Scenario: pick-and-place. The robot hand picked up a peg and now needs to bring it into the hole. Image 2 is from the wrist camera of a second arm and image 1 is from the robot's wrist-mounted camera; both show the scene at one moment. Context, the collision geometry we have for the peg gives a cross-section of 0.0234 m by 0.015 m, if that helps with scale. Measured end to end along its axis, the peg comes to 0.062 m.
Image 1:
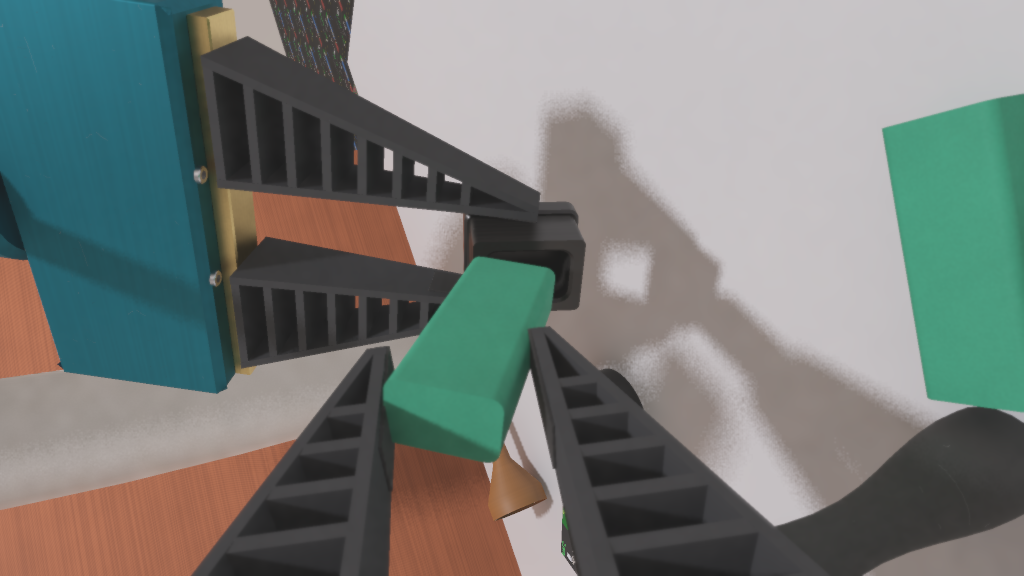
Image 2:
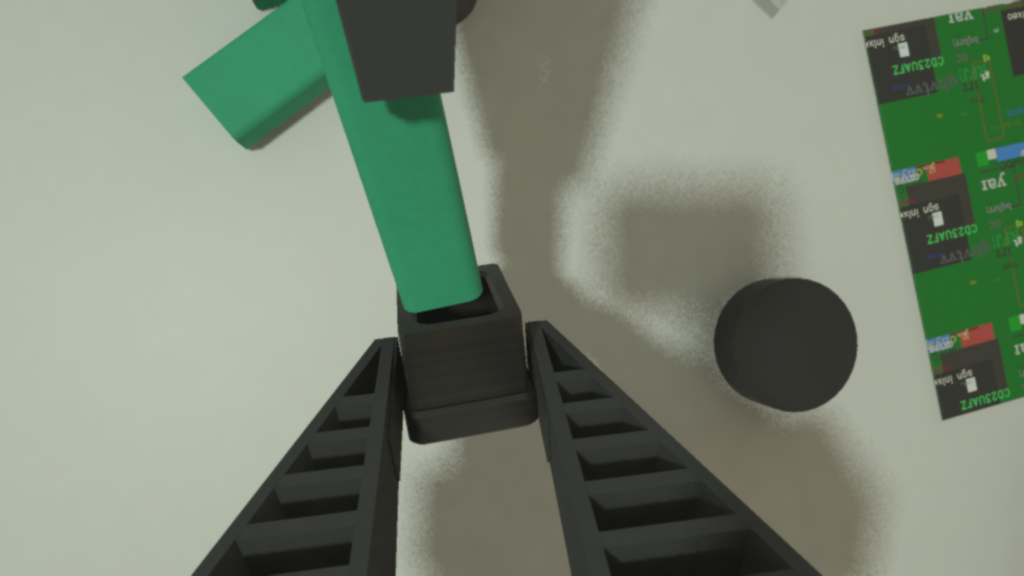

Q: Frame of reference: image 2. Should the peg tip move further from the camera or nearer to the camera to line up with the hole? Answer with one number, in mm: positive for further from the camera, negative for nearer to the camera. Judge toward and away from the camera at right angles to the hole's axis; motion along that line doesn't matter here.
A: 6.1
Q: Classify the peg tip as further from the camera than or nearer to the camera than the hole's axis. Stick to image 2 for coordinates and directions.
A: nearer
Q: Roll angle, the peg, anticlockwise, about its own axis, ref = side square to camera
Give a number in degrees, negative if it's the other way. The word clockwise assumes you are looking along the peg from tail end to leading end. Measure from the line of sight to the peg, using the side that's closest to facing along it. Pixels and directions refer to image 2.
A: -5
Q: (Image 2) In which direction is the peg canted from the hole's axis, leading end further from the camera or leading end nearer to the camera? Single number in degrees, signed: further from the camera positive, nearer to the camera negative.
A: 19
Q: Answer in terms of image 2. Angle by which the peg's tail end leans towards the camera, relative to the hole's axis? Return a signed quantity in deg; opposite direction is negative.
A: 19
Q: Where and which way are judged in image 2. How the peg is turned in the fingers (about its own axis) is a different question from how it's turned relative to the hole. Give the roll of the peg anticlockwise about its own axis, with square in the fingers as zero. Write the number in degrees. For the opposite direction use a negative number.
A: -10
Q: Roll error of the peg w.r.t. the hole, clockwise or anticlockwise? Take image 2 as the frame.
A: clockwise
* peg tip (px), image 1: x=511, y=287
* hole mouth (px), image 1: x=528, y=277
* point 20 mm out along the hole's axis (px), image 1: x=538, y=316
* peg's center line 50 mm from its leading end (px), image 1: x=459, y=387
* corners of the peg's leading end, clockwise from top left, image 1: x=471, y=255, x=556, y=269, x=549, y=318, x=468, y=303
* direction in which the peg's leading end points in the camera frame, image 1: [0.21, -0.41, 0.89]
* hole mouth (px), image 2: x=453, y=294
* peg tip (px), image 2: x=438, y=267
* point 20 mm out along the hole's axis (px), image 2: x=440, y=202
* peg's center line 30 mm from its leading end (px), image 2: x=401, y=128
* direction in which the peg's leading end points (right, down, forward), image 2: [0.13, 0.74, 0.66]
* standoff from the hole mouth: 8.7 mm
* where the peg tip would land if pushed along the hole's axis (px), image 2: x=444, y=307
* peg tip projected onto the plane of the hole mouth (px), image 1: x=507, y=271
